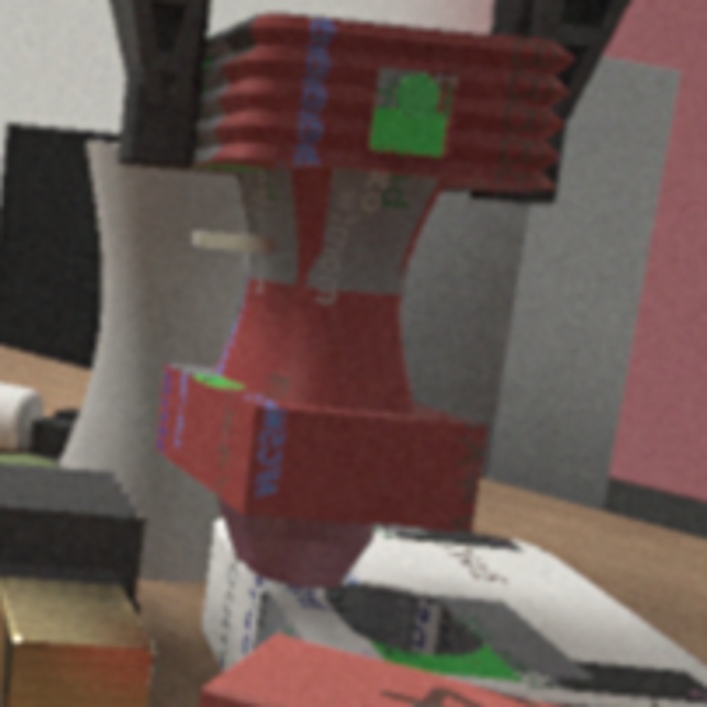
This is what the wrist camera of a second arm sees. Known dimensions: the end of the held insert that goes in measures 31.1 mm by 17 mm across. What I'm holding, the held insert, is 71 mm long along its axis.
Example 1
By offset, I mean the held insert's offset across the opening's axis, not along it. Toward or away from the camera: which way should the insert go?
Away from the camera
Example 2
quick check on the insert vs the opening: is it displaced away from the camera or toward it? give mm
toward the camera, 5.2 mm
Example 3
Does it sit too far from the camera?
No.
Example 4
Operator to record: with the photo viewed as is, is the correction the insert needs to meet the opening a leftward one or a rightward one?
Rightward
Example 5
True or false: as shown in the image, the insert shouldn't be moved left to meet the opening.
True
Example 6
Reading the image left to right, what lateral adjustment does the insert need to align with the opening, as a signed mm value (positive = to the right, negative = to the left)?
+15.6 mm
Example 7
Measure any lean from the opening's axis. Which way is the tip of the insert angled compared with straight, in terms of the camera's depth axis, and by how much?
Toward the camera, 4°
